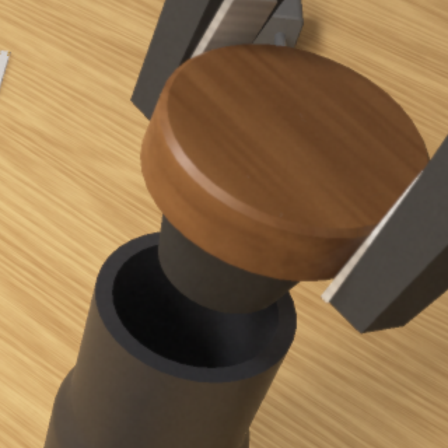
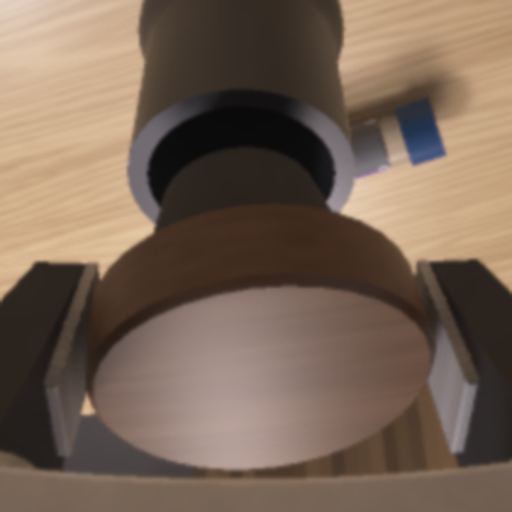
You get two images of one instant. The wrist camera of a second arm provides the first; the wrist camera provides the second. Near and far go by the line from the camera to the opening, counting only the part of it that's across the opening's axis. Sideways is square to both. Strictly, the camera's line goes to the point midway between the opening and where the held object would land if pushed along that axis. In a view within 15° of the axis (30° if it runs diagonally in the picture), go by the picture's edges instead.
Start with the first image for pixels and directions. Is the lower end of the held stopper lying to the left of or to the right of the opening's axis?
Right

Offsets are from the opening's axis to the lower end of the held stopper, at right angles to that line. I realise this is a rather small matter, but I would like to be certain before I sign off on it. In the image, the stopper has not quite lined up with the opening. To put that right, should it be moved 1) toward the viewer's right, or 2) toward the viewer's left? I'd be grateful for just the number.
2

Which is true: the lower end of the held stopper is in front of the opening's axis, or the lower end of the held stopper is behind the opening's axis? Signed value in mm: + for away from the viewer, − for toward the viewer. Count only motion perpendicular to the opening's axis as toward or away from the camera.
2.7

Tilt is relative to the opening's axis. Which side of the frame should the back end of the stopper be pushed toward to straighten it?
Left

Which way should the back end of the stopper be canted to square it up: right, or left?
It should be canted left.
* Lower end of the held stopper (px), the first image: [221, 261]
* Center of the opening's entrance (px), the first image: [194, 301]
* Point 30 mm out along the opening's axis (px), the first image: [237, 185]
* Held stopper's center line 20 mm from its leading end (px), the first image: [264, 186]
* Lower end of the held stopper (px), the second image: [240, 207]
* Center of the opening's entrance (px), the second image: [241, 179]
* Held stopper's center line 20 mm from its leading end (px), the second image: [253, 311]
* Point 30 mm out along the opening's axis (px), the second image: [241, 334]
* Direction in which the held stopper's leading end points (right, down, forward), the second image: [-0.09, -0.55, 0.83]
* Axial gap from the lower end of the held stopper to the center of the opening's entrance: 9.4 mm
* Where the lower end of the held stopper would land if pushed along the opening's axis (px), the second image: [240, 164]
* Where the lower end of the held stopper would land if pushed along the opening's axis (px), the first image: [208, 295]
